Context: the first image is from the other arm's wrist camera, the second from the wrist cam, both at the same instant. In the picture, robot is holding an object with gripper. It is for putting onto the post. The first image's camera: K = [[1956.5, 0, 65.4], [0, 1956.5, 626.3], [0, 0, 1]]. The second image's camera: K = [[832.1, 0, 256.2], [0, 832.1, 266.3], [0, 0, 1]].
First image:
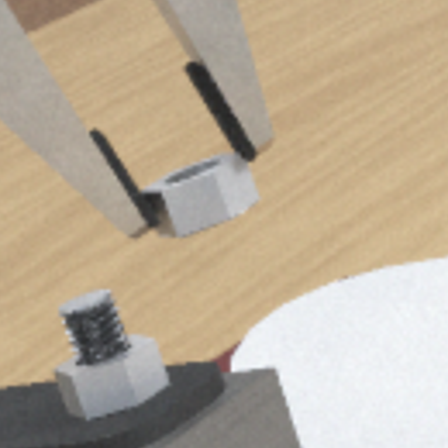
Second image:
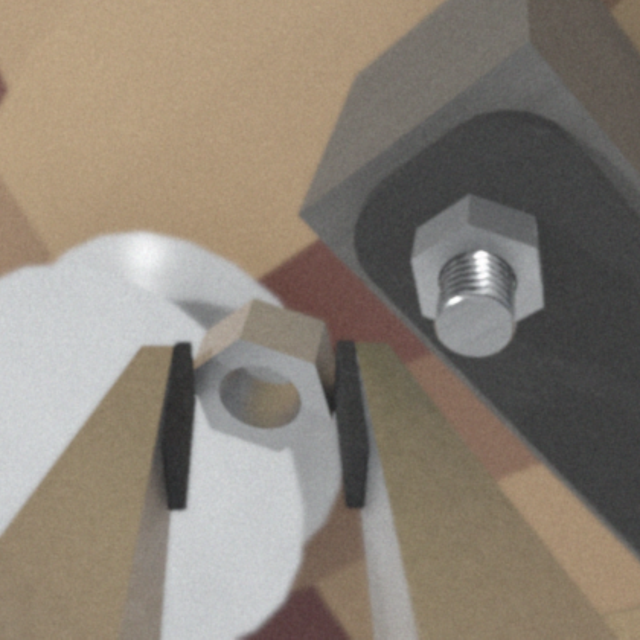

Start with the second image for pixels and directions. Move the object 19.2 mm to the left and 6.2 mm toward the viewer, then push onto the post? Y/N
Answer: No. That move goes the wrong way. Tilt the object's rear end 2° to the left, pivoting on its leading end. Shift the object 19.2 mm to the right and 6.2 mm toward the viewer. Then push it straight on.
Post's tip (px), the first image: [84, 299]
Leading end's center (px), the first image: [209, 219]
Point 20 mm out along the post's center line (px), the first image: [34, 156]
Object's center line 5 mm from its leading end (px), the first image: [196, 184]
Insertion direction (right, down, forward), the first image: [0.33, 0.88, 0.34]
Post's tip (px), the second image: [474, 328]
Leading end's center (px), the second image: [273, 353]
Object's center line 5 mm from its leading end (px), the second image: [263, 385]
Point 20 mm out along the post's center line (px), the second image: [465, 479]
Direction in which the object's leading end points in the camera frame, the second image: [0.21, -0.55, 0.81]
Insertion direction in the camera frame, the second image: [0.25, -0.55, 0.80]
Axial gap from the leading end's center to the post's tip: 3.5 mm
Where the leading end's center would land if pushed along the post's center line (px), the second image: [280, 332]
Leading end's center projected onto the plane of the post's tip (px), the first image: [217, 244]
